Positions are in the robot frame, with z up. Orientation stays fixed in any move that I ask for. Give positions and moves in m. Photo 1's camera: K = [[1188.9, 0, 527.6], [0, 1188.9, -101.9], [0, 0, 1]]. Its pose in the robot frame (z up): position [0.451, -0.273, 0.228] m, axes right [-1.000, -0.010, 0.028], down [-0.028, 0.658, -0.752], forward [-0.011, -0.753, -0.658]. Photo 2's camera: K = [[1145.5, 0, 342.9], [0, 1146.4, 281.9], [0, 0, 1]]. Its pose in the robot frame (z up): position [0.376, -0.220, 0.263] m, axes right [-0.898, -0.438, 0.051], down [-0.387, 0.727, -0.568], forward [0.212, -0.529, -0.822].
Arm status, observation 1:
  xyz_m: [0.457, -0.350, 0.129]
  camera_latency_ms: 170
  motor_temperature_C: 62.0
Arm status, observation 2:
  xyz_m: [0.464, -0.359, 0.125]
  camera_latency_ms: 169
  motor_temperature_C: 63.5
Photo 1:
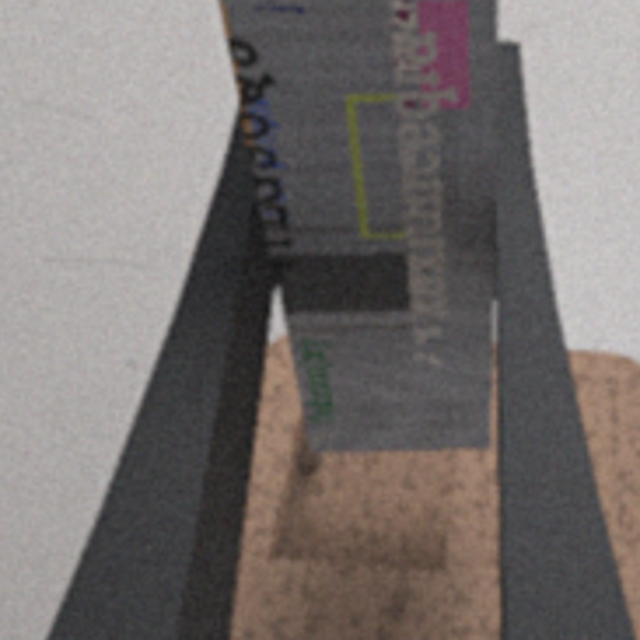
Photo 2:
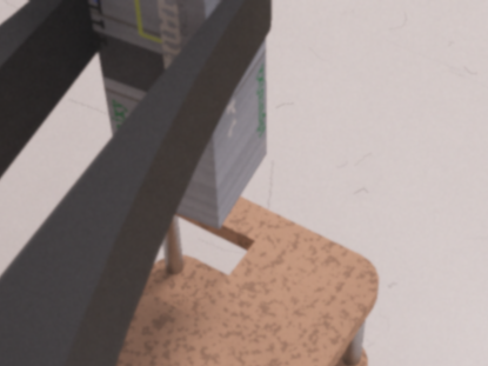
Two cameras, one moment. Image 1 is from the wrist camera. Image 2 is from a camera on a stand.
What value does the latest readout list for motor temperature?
63.5 C
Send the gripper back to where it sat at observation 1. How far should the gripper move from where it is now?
[-0.007, 0.009, 0.004]
